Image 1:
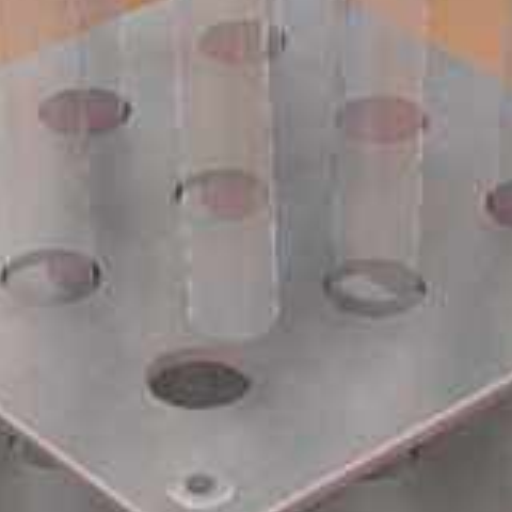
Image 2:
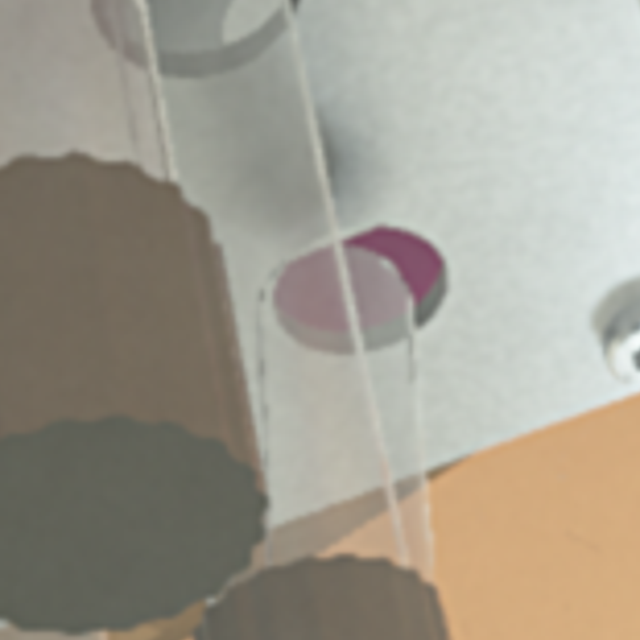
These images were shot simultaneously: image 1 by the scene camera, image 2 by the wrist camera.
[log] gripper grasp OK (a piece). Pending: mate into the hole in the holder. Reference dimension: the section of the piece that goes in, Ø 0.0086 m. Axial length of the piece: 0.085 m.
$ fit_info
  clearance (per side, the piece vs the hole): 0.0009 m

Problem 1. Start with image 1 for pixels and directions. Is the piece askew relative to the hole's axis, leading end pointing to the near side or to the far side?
near side
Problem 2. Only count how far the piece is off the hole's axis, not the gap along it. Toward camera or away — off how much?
3.6 mm away from the camera.
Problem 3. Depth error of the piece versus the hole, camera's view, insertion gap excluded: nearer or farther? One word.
farther
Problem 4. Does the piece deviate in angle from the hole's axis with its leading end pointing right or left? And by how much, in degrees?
right, 2°
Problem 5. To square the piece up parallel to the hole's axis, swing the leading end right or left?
left
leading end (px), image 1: (234, 321)
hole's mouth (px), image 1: (199, 377)
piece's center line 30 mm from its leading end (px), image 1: (220, 36)
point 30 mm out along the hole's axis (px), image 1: (195, 110)
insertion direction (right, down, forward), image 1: [0.01, 0.81, 0.59]
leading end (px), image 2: (333, 296)
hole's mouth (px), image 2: (360, 292)
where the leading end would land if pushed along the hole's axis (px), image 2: (321, 240)
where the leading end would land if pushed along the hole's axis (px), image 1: (234, 355)
